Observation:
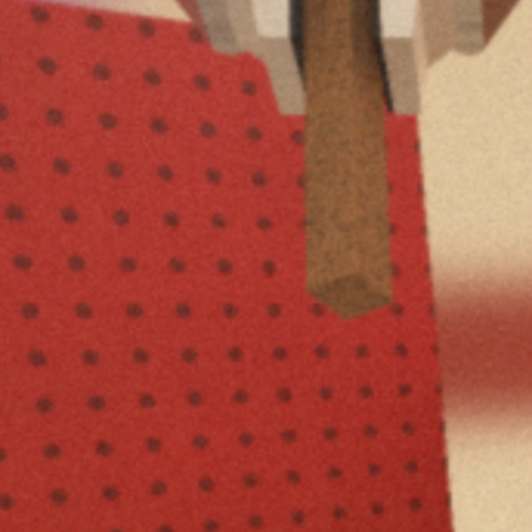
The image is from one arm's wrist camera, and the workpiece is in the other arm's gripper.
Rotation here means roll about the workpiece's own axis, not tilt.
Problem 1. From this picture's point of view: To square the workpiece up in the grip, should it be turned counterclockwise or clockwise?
clockwise

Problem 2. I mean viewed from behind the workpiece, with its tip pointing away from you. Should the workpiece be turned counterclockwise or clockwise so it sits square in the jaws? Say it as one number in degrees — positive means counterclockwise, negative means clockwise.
28
